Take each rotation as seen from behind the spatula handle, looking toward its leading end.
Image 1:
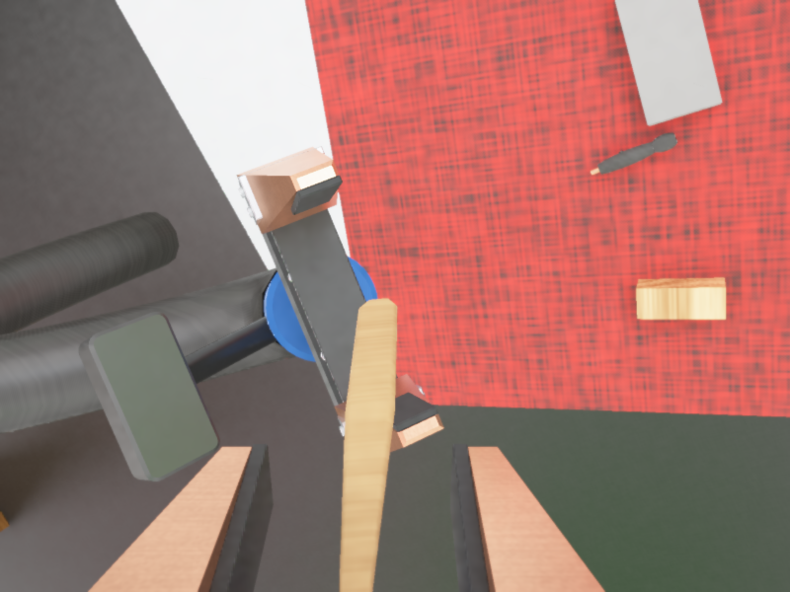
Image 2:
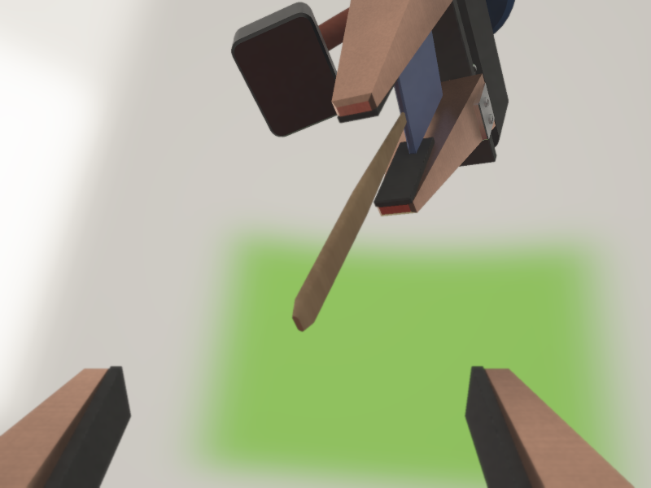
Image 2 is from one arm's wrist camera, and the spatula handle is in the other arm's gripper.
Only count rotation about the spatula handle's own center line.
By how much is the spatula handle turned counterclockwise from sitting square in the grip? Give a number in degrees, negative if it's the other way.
+7

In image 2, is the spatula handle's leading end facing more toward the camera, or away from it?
Toward
